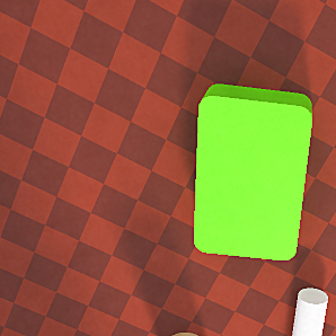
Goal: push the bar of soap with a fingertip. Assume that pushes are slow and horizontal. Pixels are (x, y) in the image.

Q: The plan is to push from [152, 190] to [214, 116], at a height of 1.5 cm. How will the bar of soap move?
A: It slides, and turns clockwise by about 20° (seen from above).
